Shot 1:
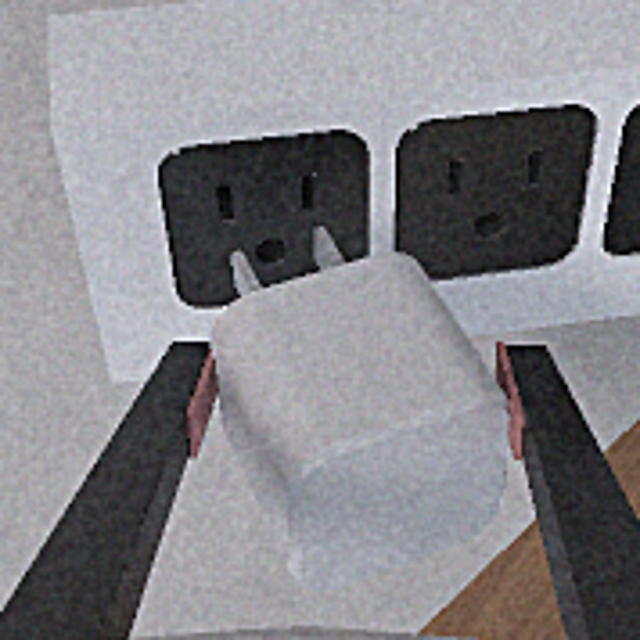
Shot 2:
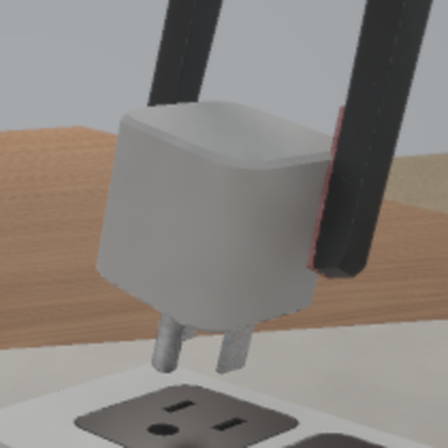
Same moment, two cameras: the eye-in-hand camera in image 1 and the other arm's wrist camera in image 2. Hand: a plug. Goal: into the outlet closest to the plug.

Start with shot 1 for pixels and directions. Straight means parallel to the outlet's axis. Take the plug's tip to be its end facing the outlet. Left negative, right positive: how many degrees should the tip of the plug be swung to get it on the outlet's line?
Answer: 13°
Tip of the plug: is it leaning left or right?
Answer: Left.
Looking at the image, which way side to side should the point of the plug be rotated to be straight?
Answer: Right
